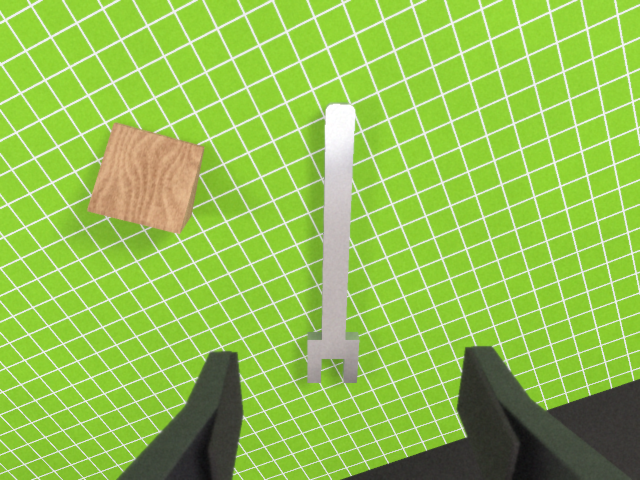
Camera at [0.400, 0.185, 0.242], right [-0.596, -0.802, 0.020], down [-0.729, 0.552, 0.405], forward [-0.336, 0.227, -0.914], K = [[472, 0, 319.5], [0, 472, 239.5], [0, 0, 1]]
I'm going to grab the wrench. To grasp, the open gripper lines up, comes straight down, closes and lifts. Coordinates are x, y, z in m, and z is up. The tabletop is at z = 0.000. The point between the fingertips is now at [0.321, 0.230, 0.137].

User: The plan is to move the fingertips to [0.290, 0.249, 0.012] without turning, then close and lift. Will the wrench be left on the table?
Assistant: Yes.

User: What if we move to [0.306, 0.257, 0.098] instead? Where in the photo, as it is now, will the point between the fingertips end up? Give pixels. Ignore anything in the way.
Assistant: [306, 371]

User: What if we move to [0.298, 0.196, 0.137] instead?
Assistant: [496, 372]

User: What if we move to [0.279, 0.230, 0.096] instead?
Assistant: [403, 377]

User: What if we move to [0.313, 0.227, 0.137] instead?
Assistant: [374, 393]
